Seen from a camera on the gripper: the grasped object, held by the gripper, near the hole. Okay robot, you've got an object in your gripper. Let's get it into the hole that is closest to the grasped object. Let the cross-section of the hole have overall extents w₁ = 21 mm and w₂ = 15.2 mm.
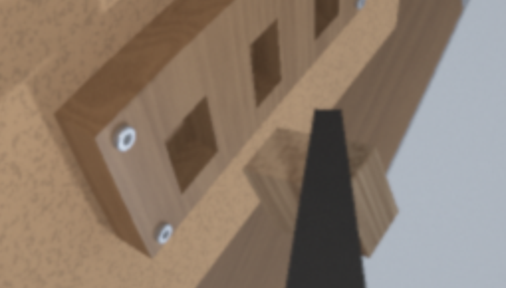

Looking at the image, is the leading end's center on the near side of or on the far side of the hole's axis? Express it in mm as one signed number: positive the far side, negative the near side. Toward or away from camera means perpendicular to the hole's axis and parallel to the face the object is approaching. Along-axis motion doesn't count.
-10
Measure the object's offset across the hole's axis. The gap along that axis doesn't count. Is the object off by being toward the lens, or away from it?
Toward the lens, 10 mm.
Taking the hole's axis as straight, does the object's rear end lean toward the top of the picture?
yes
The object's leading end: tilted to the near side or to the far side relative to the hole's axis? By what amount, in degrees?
20° to the far side
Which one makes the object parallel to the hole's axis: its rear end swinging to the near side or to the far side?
far side
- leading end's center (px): (275, 179)
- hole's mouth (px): (193, 146)
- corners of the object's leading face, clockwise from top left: (275, 127), (305, 188), (275, 229), (240, 169)
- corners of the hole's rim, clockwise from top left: (206, 94), (218, 151), (181, 195), (163, 140)
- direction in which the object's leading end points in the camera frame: [-0.81, -0.19, 0.56]
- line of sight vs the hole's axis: 61°
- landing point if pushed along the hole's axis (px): (177, 129)
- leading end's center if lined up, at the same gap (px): (286, 193)
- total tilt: 22°
